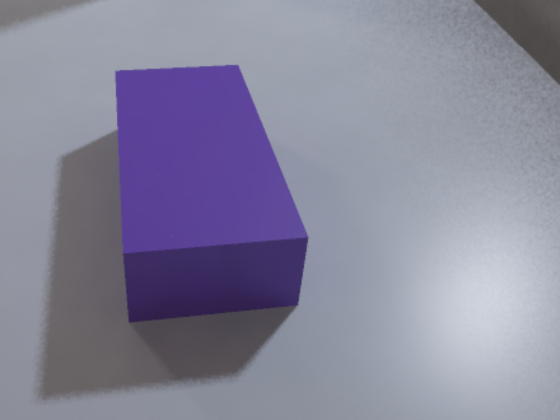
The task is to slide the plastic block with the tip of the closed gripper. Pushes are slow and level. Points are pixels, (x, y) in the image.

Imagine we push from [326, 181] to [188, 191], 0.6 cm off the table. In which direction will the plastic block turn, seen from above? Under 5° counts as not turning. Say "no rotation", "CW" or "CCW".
no rotation
